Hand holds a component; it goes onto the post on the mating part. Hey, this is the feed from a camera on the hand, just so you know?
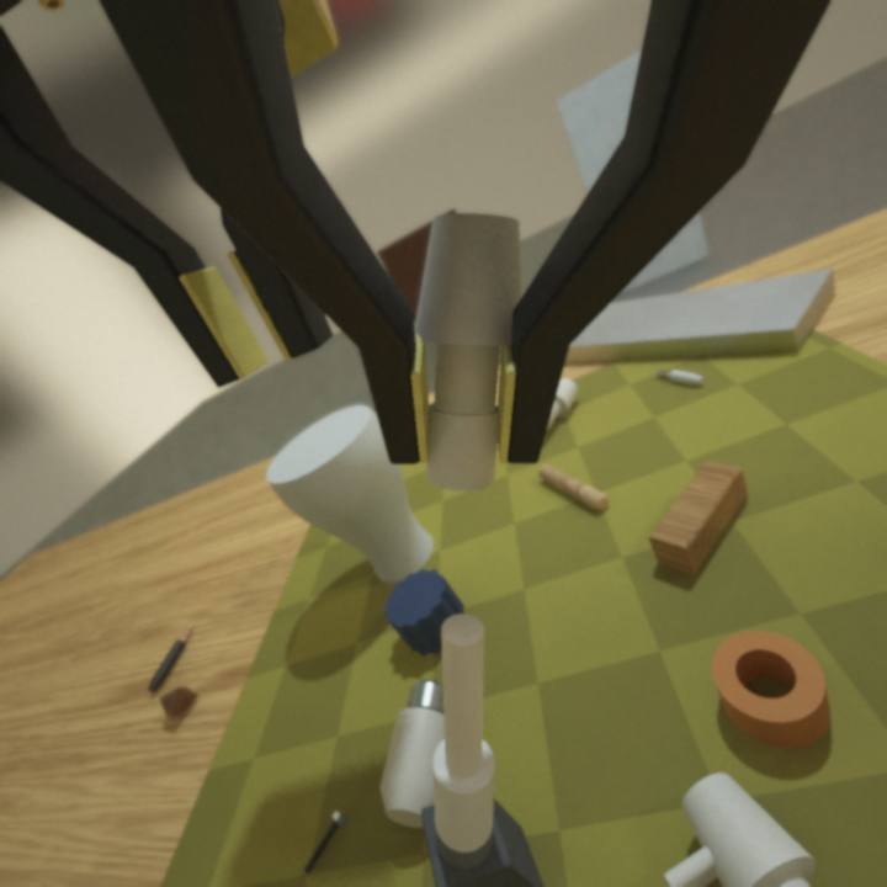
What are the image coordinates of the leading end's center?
(460, 478)

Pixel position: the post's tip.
(462, 629)

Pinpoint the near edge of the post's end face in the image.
(463, 645)

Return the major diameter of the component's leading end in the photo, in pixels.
68 px

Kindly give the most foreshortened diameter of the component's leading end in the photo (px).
25 px

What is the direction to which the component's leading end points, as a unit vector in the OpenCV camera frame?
[-0.05, 0.95, 0.30]

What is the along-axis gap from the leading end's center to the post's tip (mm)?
30.1 mm

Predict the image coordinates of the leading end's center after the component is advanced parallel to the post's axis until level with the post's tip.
(461, 591)

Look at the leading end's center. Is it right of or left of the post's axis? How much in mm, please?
left, 0.4 mm

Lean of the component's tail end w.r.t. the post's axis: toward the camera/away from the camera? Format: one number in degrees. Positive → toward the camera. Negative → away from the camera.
-5

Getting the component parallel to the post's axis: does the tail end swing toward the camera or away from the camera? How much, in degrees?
toward, 5 degrees

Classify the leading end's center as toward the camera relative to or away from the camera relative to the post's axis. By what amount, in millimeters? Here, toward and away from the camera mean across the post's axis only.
away, 12.2 mm

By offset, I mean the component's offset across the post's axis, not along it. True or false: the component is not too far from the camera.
False

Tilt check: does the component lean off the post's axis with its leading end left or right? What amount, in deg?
left, 4 degrees
